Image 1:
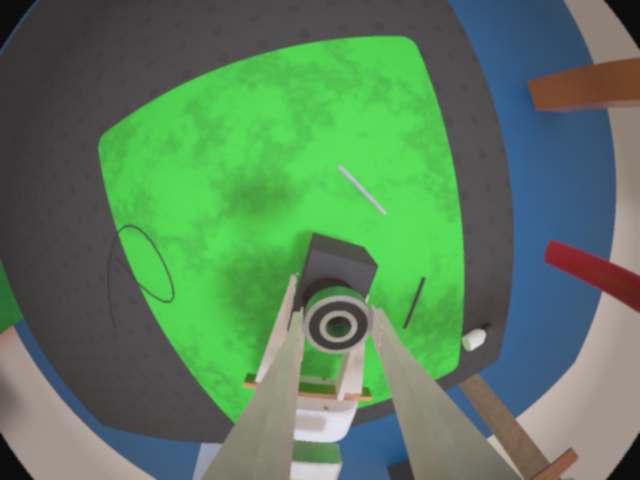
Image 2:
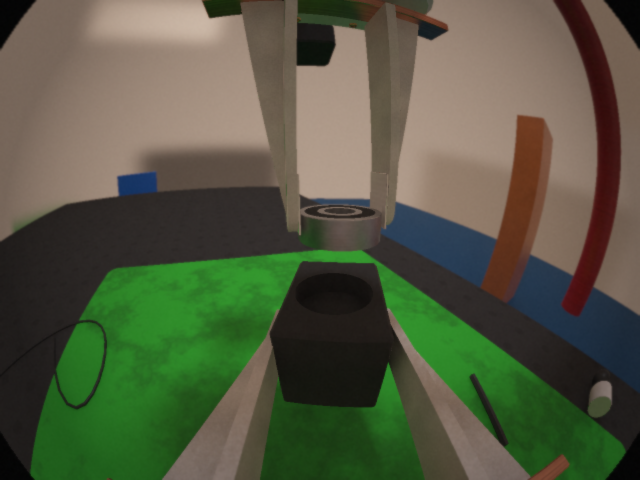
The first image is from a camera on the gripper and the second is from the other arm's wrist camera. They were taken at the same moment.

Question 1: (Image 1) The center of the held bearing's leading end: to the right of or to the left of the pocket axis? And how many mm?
4.0 mm right
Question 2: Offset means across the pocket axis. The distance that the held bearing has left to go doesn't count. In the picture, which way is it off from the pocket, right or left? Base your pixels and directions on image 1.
right
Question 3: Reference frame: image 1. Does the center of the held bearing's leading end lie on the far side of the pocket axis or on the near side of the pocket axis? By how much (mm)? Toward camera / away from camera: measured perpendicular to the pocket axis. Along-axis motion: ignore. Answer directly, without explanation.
4.6 mm to the near side
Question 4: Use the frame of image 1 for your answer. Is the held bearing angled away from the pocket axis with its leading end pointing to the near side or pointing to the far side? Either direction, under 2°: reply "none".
none
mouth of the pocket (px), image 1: (329, 302)
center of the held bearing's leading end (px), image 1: (336, 316)
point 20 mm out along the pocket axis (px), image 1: (330, 316)
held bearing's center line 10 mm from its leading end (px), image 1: (338, 324)
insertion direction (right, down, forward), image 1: [0.00, -0.22, 0.98]
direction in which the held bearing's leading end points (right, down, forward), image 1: [-0.02, -0.20, 0.98]
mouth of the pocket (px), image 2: (334, 291)
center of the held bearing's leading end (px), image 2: (339, 237)
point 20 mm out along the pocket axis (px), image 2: (334, 255)
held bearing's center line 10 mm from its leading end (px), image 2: (339, 217)
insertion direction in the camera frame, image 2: [0.01, 0.94, 0.34]
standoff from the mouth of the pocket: 27.2 mm
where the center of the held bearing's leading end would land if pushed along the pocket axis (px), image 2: (338, 285)
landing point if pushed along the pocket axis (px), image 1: (334, 296)
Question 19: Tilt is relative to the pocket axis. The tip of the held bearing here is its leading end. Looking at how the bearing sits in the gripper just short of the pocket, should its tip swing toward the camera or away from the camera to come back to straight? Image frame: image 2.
Its tip should swing 2° away from the camera.
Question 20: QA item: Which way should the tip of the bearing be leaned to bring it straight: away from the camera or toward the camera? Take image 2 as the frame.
The tip should be leaned 2° away from the camera.
